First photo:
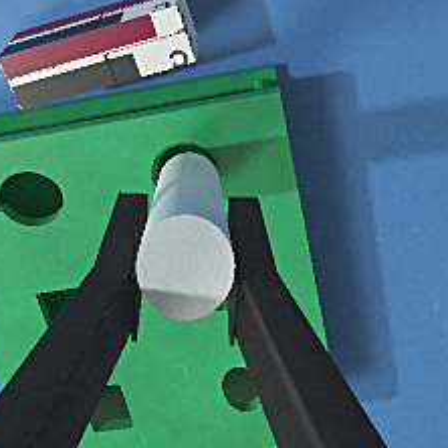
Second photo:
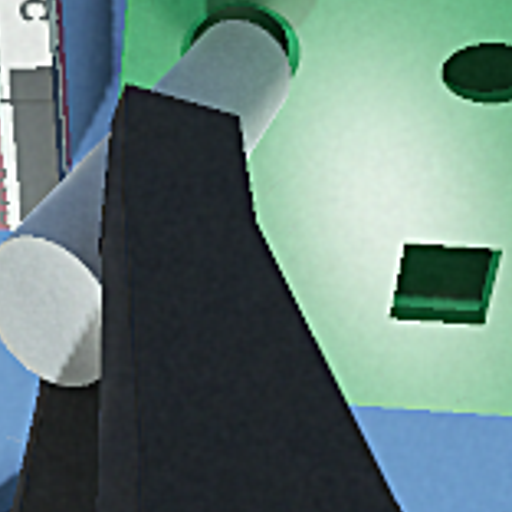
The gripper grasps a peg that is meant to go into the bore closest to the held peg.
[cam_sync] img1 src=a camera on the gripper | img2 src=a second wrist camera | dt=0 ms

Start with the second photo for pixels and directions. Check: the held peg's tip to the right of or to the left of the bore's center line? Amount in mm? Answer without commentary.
0 mm

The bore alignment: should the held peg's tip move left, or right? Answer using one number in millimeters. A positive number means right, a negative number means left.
0

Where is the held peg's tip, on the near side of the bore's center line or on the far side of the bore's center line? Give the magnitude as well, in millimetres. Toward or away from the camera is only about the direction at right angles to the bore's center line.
1 mm to the near side

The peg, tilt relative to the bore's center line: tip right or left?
right

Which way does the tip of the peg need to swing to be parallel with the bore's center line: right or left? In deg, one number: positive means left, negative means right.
24

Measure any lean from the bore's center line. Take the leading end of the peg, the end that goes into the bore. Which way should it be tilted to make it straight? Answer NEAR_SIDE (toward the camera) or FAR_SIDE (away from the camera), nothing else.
NEAR_SIDE

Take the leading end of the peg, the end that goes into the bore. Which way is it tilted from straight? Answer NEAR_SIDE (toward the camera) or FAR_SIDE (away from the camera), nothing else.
FAR_SIDE
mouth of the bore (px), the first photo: [186, 172]
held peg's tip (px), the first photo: [189, 184]
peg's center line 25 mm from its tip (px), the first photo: [188, 205]
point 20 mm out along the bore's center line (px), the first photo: [184, 216]
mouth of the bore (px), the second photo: [240, 54]
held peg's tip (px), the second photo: [242, 69]
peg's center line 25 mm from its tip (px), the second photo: [190, 133]
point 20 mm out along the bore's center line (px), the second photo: [248, 122]
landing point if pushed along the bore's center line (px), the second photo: [240, 50]
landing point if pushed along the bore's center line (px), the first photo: [189, 172]
